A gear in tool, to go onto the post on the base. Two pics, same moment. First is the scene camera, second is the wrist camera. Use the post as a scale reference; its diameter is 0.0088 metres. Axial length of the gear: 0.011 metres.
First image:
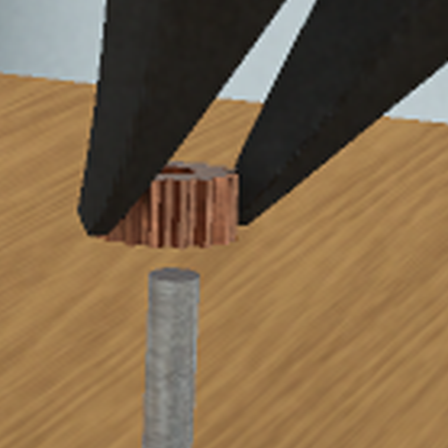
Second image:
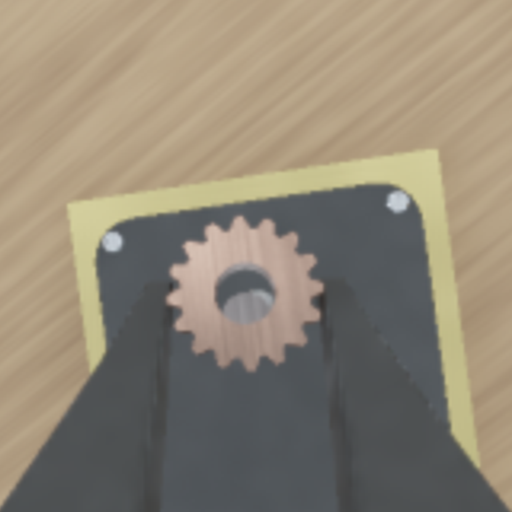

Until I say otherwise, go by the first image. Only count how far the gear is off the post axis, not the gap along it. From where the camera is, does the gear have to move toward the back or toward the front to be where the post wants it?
front

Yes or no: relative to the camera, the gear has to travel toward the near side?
Yes

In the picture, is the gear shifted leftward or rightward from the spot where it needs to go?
It's shifted leftward.

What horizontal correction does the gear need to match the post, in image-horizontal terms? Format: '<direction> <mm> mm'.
right 2 mm

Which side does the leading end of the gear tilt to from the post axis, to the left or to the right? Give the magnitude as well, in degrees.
right, 0.4°

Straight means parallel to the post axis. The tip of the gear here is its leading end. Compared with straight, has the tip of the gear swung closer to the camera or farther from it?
closer
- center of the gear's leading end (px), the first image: (165, 236)
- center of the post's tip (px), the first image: (174, 274)
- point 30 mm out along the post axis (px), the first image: (181, 103)
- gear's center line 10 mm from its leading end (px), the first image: (167, 179)
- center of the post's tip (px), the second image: (246, 317)
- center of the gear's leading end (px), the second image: (245, 297)
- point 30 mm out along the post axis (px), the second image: (237, 324)
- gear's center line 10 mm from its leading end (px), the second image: (245, 293)
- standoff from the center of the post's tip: 6 mm
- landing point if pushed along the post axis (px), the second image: (246, 297)
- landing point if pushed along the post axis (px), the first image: (164, 269)
